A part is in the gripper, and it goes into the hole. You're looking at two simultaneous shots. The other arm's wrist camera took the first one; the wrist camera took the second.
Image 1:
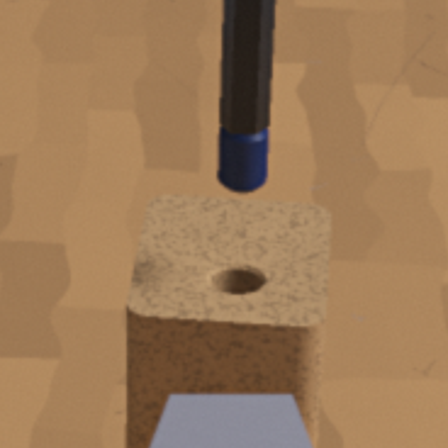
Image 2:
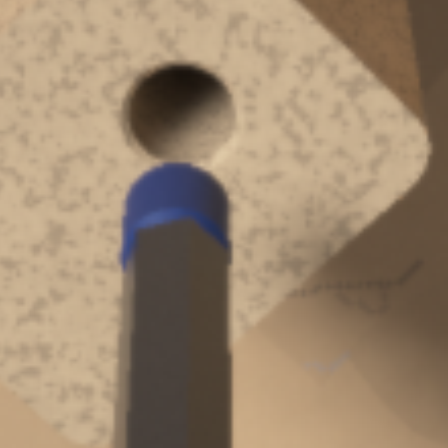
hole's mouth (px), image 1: (236, 278)
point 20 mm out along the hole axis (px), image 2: (179, 232)
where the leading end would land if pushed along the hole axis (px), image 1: (237, 278)
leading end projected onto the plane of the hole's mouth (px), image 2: (179, 117)
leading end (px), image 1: (241, 184)
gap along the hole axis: 15.7 mm
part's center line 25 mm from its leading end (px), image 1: (248, 22)
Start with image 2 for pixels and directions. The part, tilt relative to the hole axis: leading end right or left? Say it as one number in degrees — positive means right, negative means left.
0
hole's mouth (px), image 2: (182, 118)
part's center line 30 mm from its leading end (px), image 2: (172, 411)
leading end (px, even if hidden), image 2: (177, 205)
